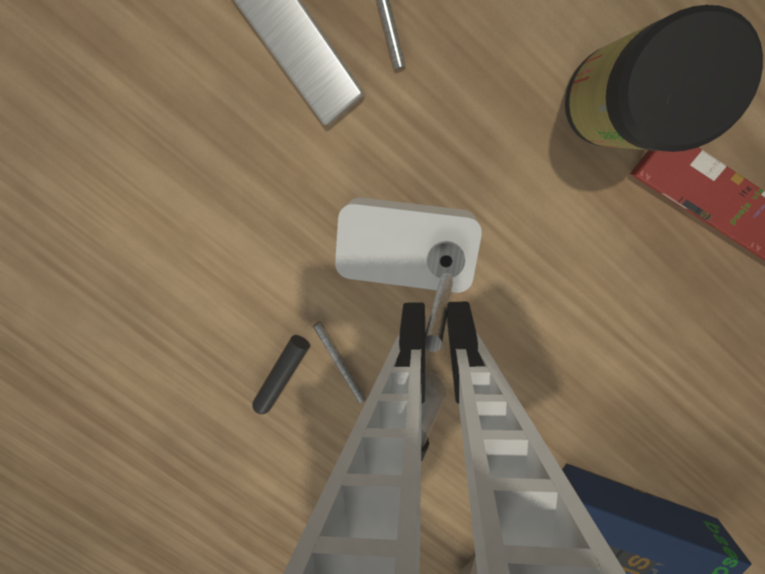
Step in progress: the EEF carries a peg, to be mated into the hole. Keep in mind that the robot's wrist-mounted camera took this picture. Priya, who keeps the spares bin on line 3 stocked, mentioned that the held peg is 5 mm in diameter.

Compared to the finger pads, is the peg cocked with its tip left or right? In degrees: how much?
Right, 7°

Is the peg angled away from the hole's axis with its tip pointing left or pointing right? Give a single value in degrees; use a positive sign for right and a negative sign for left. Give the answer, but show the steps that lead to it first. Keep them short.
Tip at (446, 279)
50 mm back along its center line: (432, 341)
If it were straight, that would be at (455, 341)
The difference has a component of 22.5 px left
At about 3.82 px/mm, that's 22.5 / 3.82 = 5.9 mm
Its back end leans asin(5.9 / 50) = 7° that way, so its tip points right
Answer: 7
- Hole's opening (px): (446, 261)
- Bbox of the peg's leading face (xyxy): [440, 273, 453, 285]
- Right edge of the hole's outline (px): (452, 260)
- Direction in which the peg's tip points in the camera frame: [0.22, -0.35, 0.91]
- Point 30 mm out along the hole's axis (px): (449, 285)
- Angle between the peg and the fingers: 7°
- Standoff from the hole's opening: 25.3 mm
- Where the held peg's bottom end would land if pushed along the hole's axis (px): (444, 260)
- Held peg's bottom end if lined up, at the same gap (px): (449, 280)
